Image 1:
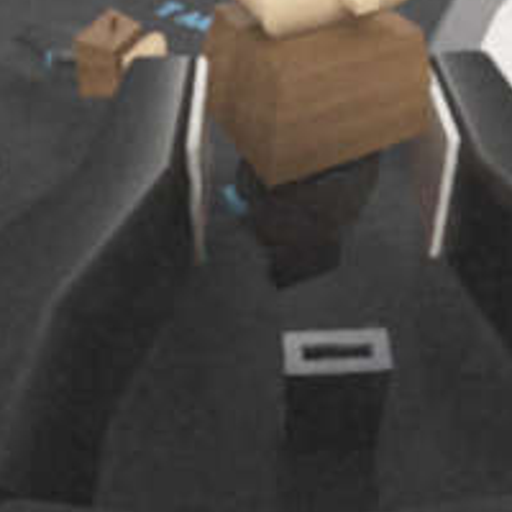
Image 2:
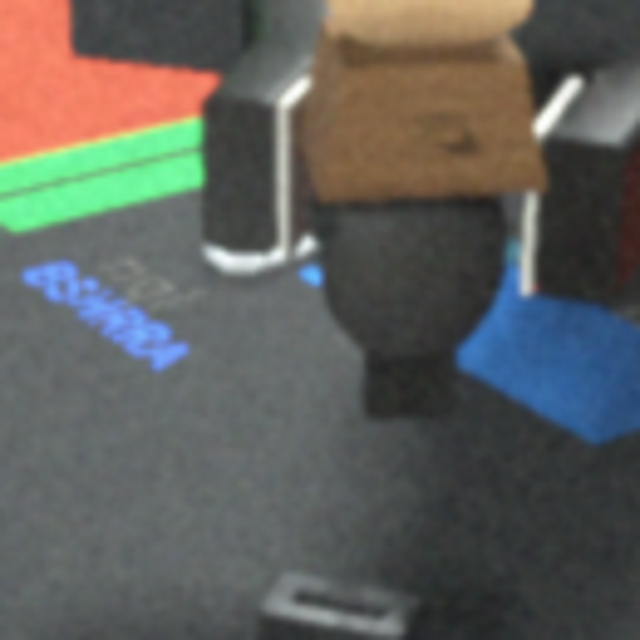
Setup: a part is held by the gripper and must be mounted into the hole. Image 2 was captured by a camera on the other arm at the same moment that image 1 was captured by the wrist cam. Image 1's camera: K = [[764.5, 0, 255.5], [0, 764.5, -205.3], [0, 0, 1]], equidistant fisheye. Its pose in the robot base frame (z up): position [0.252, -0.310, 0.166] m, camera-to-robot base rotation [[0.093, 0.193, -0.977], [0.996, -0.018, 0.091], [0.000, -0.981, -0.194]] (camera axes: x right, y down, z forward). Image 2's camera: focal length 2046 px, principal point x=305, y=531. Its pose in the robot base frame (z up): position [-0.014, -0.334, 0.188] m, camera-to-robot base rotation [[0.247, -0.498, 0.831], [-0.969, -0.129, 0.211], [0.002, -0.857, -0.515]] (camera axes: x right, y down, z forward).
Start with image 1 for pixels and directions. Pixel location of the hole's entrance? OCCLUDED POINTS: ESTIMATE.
x=337, y=351
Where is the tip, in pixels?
x=304, y=275
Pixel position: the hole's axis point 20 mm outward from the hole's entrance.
x=345, y=271
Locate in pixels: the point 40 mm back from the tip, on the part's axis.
x=315, y=28
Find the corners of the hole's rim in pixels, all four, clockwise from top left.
x=304, y=346, x=368, y=343, x=370, y=355, x=305, y=358
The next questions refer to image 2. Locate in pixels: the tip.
x=408, y=414
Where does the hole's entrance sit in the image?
x=340, y=603
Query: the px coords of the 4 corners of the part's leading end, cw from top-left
x=364, y=412, x=449, y=407, x=452, y=416, x=367, y=421
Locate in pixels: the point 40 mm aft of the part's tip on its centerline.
x=420, y=50
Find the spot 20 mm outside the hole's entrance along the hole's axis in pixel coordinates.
x=342, y=448
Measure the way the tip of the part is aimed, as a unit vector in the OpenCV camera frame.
[0.00, 0.86, 0.51]
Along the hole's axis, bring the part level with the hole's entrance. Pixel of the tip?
x=402, y=596
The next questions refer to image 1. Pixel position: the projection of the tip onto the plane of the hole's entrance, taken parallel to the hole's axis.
x=299, y=370
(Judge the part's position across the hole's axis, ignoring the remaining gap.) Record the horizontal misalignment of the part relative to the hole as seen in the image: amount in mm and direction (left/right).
5.6 mm left
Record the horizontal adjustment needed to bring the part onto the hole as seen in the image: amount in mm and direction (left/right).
5.6 mm right
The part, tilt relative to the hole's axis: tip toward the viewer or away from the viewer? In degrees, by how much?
0°
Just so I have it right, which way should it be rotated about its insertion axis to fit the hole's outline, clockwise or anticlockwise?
Clockwise
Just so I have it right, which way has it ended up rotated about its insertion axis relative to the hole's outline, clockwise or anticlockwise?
Anticlockwise
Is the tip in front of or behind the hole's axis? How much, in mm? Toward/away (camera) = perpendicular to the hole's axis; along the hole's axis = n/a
In front, 4.5 mm
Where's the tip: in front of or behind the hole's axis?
In front
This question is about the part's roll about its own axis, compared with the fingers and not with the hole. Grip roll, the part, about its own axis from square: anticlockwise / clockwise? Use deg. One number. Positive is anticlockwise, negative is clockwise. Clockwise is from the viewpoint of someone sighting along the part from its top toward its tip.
26
